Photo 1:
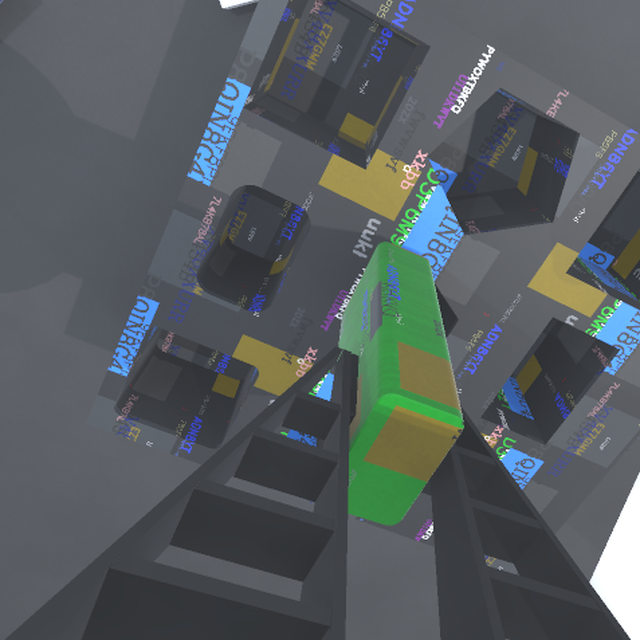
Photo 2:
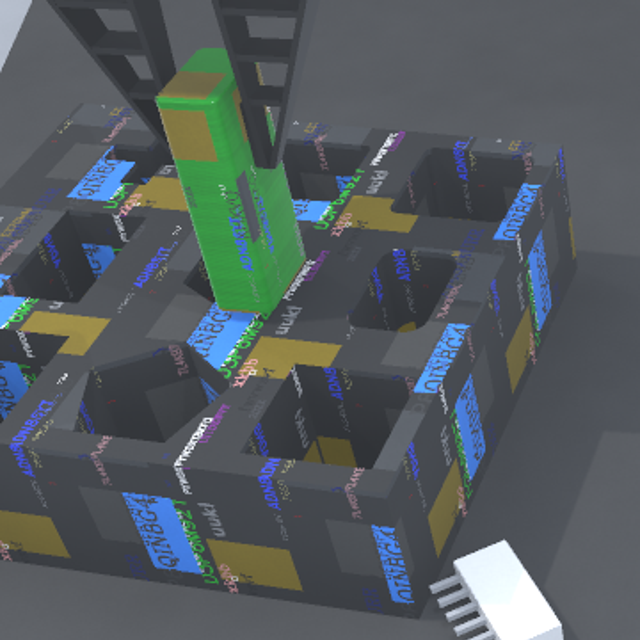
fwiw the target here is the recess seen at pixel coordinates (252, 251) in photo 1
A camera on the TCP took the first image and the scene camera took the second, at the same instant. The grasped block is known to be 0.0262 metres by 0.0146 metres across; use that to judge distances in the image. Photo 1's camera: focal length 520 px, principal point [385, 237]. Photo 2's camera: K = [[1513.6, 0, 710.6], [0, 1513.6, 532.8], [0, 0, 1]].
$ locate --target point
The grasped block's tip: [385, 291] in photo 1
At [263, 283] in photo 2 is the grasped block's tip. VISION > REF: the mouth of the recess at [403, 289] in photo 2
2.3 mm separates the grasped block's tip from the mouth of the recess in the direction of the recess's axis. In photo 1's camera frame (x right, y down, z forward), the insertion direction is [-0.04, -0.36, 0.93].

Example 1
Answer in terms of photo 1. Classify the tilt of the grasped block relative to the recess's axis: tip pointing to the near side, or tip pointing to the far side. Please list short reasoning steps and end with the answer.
If it were straight, the grasped block would be seen about 27° from end-on
It's seen about 30° from end-on
Its rear end leans 30 - 27 = 3° to the far side, so its tip points to the near side
Answer: Near side
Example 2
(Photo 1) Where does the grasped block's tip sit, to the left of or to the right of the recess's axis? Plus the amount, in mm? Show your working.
Tip at [385, 291], recess at [252, 251]
Gap along the axis ≈ 2.3 mm
Pushed straight in, it lands at [384, 287]
Its miss has a component of 136.3 px right
Scale that way ≈ 3.92 px/mm
Offset = 136.3 / 3.92 = 34.8 mm
Answer: 34.8 mm right
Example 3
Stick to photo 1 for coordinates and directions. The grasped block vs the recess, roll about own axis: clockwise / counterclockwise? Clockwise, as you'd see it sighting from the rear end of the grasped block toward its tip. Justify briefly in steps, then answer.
Across its tip, its midline runs from [359, 281] to [410, 301]
Matched to the recess, that would run from [359, 279] to [409, 302]
So it's rolled about 3° counterclockwise
Answer: Counterclockwise
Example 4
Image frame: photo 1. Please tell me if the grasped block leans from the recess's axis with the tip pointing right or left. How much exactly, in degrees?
1° right
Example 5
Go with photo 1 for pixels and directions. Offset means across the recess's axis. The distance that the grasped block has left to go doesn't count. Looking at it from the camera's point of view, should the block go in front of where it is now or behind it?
front
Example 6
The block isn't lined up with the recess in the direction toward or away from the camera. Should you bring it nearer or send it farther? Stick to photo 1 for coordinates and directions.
Nearer
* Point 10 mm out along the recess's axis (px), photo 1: [244, 267]
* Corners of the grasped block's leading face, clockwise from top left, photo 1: [380, 238], [433, 260], [389, 339], [339, 320]
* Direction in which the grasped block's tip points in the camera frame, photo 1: [-0.02, -0.40, 0.91]
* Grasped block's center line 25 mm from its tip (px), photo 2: [239, 194]
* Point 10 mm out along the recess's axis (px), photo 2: [395, 256]
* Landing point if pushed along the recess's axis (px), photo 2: [265, 290]
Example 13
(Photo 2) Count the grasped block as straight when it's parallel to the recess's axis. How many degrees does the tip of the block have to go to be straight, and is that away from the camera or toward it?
3°, away from the camera
